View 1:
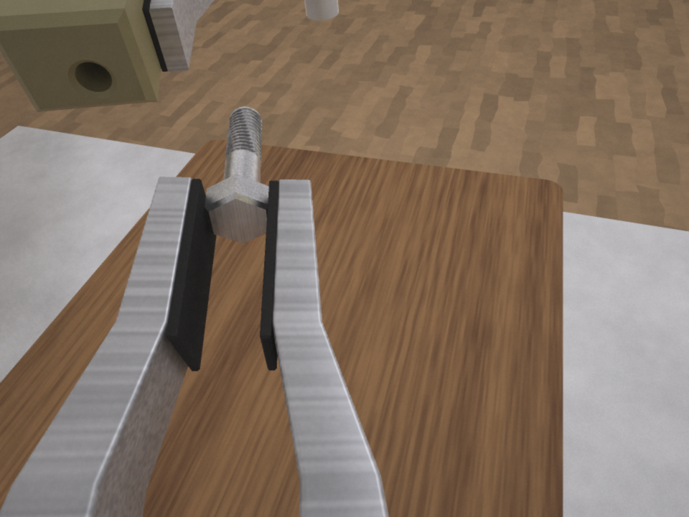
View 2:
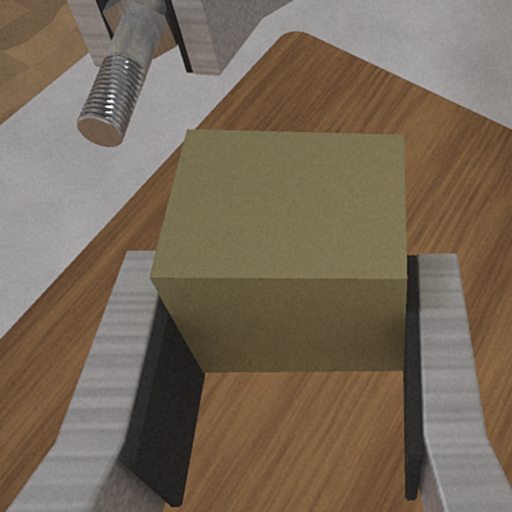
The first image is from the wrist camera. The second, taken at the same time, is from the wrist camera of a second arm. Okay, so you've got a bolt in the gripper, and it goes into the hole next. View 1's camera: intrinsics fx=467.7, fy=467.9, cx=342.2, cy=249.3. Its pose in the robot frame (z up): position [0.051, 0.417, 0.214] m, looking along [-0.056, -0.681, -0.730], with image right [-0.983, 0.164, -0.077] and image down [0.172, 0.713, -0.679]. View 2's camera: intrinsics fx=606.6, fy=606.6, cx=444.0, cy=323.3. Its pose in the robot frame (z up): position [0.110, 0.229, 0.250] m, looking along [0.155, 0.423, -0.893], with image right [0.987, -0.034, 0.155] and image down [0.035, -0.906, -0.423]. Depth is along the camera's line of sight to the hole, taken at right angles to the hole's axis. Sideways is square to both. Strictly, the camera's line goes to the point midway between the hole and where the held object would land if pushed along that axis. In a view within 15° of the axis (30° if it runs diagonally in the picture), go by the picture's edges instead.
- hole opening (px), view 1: [92, 80]
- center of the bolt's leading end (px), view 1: [245, 119]
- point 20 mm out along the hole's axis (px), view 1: [80, 130]
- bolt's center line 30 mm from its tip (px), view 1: [240, 203]
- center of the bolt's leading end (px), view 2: [99, 133]
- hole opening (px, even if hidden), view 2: [294, 197]
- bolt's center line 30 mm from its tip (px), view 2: [141, 27]
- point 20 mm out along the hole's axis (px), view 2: [303, 119]
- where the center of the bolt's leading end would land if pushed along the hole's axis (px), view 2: [73, 205]
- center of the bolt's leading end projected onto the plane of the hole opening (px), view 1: [242, 78]
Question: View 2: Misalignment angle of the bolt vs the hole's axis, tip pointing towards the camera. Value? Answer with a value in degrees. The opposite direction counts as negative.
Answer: -5
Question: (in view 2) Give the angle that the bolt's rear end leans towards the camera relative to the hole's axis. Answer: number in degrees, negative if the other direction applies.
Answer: 5
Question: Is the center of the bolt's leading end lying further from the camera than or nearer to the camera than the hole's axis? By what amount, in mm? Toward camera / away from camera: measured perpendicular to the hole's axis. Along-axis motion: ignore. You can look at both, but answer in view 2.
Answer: further, 17.6 mm
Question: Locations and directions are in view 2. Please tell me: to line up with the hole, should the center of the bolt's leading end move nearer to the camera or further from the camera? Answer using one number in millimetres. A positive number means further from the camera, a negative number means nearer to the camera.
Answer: -17.6
